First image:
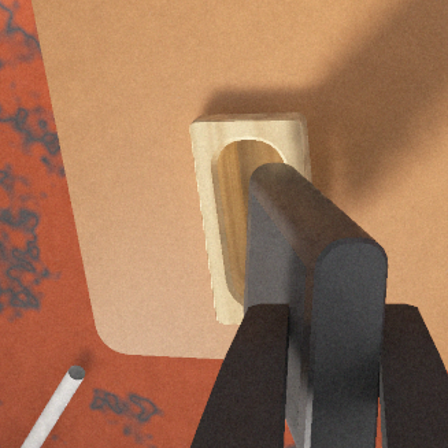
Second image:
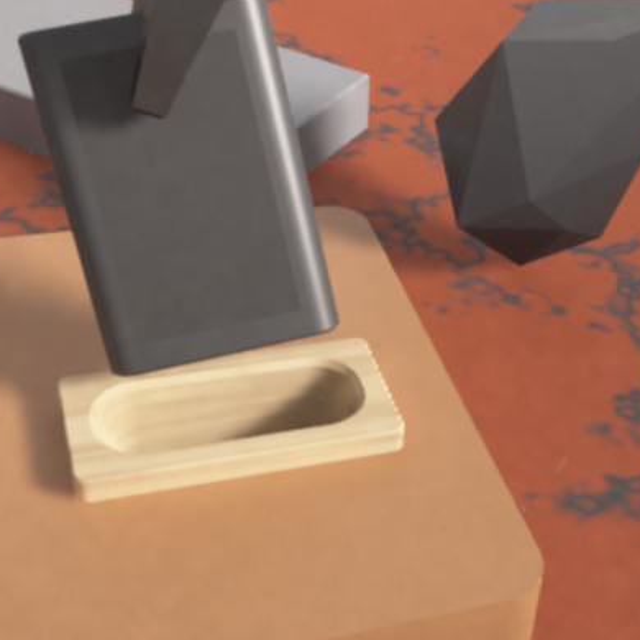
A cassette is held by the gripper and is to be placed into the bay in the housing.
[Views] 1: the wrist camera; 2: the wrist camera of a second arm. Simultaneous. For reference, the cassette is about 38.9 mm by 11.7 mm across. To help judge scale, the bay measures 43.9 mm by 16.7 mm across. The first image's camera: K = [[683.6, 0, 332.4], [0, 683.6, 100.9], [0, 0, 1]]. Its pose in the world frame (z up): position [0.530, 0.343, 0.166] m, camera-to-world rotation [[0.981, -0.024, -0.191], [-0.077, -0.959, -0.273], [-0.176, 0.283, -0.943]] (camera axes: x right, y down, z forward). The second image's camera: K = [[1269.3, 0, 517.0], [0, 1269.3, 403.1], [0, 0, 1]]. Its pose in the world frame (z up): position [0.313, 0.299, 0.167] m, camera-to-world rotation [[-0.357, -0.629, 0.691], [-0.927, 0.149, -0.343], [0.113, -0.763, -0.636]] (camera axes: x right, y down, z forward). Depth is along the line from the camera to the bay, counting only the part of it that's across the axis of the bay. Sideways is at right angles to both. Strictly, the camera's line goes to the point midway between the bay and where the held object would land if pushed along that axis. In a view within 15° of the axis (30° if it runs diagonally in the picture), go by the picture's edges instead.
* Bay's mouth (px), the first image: (256, 227)
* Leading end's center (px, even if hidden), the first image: (270, 245)
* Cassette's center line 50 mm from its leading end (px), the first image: (335, 346)
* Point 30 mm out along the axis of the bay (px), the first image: (213, 296)
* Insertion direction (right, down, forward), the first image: [0.18, -0.28, 0.94]
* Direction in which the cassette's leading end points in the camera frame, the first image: [-0.29, -0.12, 0.95]
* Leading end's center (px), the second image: (228, 349)
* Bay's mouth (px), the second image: (231, 403)
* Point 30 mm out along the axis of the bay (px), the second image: (225, 256)
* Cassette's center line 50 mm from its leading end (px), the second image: (151, 50)
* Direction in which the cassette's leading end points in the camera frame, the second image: [0.18, 0.94, 0.28]
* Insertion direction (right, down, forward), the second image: [-0.11, 0.76, 0.64]
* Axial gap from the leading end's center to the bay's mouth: 7.3 mm
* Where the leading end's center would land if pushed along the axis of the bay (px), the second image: (229, 382)
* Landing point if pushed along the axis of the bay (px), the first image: (278, 231)
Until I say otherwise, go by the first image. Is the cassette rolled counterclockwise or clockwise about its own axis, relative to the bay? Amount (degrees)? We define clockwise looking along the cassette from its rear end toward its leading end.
Clockwise, 9°
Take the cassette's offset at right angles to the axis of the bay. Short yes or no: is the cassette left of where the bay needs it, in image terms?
No
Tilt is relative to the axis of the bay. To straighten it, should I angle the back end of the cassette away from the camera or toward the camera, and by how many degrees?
Away from the camera, 22 degrees
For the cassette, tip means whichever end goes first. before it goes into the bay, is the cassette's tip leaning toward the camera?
no
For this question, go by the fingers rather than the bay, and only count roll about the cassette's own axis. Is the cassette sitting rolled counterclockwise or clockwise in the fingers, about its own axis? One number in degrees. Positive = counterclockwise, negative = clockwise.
-3
